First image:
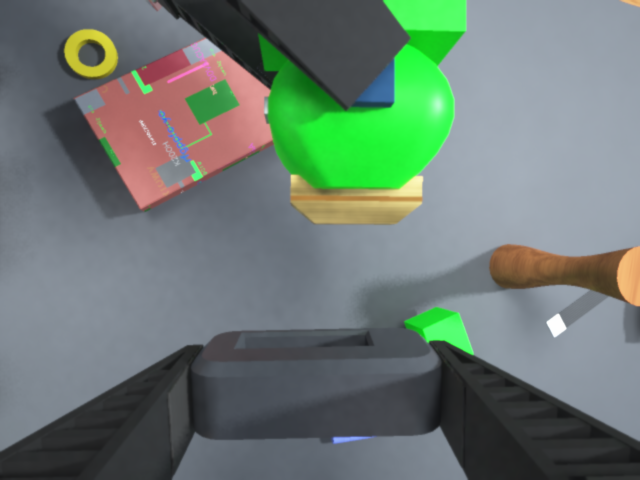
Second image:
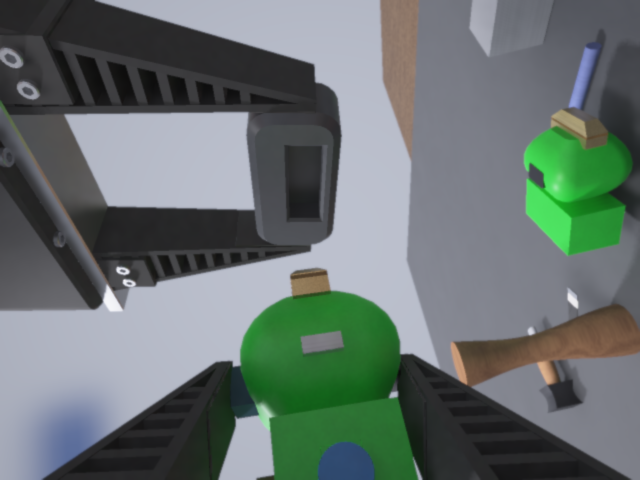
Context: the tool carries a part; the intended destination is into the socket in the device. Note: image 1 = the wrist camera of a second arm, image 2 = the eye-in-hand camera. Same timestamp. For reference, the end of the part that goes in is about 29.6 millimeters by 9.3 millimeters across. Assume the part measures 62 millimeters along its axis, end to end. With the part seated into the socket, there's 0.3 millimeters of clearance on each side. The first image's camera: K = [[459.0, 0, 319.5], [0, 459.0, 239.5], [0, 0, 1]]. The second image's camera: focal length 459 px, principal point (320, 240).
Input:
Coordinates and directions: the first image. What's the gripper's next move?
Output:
Swing the part's tail end 7.0 degrees toward the camera, pivoting on its tip. Twist it 2.4 degrees clockwise, as seen from its tail end. Move the part 0.0121 m left and 0.0006 m toward the camera. Then slide it straight in.

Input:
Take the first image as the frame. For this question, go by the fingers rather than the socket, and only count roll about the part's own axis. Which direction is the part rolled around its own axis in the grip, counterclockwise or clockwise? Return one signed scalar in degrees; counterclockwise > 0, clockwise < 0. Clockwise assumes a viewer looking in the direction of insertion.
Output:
-0.1

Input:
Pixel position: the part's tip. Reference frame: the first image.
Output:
(354, 224)

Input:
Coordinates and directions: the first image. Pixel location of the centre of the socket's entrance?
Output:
(304, 338)

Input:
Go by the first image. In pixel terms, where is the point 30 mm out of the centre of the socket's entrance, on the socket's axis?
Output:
(302, 213)

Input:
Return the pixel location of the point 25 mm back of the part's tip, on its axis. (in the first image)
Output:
(354, 117)

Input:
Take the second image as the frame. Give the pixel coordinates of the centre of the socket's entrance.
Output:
(305, 187)

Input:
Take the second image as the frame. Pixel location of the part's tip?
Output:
(307, 287)

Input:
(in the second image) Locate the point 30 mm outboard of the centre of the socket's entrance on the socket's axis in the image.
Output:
(307, 270)

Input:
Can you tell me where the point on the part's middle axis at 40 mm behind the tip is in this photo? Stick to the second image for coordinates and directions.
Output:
(331, 436)

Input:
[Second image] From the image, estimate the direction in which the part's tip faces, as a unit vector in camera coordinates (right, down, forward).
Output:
[-0.16, -0.79, 0.59]

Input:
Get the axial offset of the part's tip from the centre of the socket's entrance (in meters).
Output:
0.0273 m

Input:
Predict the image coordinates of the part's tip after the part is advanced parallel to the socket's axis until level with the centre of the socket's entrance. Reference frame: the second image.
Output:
(305, 214)

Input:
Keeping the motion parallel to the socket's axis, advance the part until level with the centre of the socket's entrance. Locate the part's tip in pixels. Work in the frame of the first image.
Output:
(355, 337)

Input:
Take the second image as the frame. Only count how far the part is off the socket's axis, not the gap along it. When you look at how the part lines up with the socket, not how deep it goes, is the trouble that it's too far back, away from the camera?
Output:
Yes

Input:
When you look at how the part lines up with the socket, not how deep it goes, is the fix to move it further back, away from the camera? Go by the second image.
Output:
No
